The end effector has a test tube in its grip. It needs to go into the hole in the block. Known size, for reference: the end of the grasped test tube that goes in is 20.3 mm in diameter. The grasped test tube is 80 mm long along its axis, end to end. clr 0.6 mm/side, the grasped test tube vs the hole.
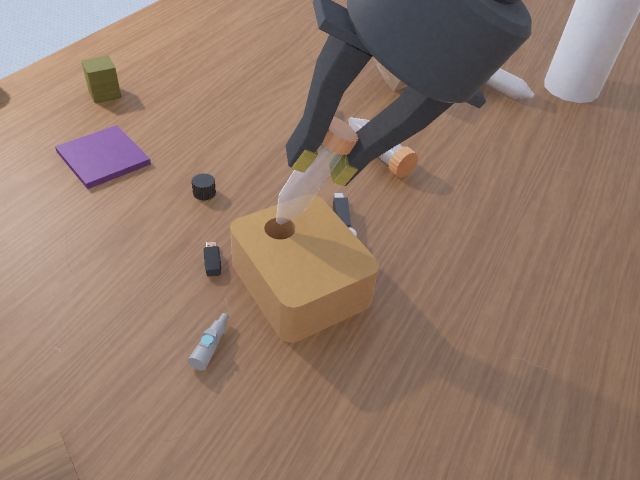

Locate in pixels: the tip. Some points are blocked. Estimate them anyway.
(279, 221)

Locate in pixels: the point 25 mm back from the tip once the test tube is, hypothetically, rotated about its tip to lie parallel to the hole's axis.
(280, 193)

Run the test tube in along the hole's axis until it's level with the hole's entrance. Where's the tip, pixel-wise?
(279, 227)

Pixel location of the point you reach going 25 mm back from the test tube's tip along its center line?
(297, 194)

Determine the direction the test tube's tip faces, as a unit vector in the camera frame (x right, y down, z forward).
[-0.50, 0.69, 0.53]

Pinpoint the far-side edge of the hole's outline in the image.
(280, 217)

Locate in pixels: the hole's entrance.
(280, 228)

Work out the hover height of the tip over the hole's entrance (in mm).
5.7

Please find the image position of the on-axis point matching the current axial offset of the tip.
(280, 222)

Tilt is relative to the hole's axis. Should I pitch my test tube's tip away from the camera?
Yes.

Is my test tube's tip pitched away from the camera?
No.

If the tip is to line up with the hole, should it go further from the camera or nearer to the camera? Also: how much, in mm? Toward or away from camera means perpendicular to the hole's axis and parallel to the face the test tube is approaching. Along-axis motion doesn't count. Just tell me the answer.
0.3 mm nearer

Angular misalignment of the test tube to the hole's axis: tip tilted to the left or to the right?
left

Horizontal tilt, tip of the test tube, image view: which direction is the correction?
Right

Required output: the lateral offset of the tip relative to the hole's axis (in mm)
0.6
